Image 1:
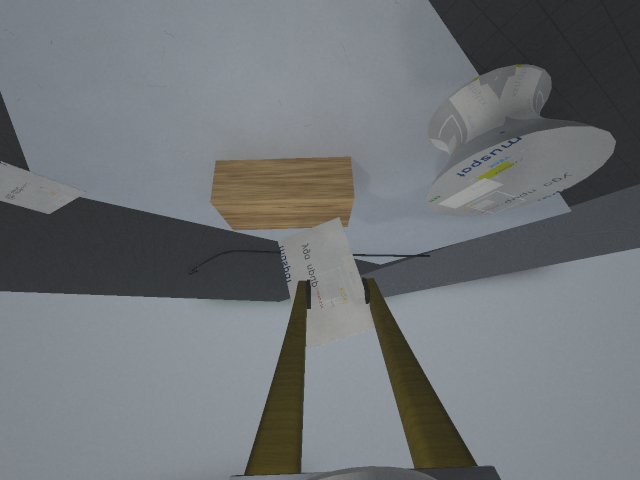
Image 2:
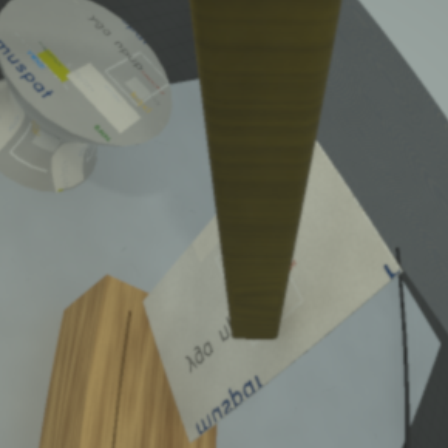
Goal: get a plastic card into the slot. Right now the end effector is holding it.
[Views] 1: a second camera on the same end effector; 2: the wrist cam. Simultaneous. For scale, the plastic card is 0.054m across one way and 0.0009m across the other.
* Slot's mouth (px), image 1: (305, 206)
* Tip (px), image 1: (308, 229)
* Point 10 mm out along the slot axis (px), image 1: (306, 217)
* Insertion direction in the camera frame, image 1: [-0.03, -0.94, 0.35]
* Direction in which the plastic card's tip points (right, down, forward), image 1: [-0.26, -0.87, 0.41]
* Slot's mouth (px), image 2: (121, 378)
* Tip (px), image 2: (164, 368)
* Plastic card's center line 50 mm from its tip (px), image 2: (257, 275)
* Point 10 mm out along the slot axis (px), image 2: (136, 371)
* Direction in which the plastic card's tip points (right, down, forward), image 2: [-0.61, 0.62, 0.49]
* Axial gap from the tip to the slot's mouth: 17.0 mm
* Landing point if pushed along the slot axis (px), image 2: (137, 381)
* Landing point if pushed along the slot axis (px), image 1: (307, 210)
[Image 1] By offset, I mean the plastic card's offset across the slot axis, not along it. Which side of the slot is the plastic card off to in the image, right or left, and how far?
Right, 1.5 mm
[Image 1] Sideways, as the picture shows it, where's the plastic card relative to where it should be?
Too far right
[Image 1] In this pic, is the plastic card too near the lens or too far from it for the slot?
Too far
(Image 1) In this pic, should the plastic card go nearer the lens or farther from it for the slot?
Nearer
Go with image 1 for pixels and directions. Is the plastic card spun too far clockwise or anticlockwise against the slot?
anticlockwise
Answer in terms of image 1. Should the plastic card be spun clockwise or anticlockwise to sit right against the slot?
clockwise
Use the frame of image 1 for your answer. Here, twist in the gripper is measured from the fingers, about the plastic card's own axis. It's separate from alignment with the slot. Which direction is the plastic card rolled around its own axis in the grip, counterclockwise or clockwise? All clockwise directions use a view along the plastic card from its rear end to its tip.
Counterclockwise
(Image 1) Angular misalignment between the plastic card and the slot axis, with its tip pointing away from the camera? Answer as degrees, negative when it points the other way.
+5
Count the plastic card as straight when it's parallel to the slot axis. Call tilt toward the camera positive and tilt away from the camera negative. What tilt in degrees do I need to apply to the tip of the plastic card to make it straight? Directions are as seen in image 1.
+5°
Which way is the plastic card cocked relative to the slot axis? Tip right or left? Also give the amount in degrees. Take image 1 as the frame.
Left, 13°
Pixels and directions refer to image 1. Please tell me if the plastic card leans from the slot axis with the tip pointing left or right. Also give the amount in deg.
Left, 13°
